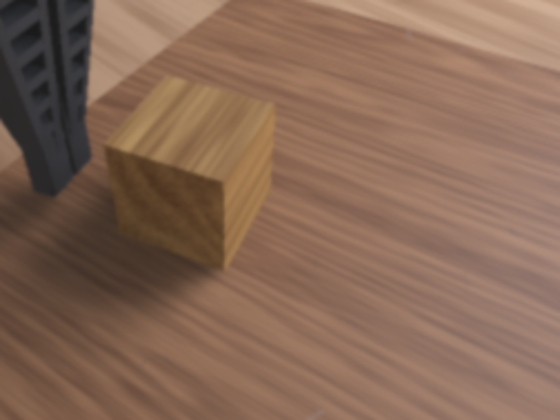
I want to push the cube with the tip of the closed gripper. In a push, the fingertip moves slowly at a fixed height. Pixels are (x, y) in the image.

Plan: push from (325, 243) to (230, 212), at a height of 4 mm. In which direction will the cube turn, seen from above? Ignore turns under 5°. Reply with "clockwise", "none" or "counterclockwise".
none

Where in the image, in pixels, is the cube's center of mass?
(194, 170)

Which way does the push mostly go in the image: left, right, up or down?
left
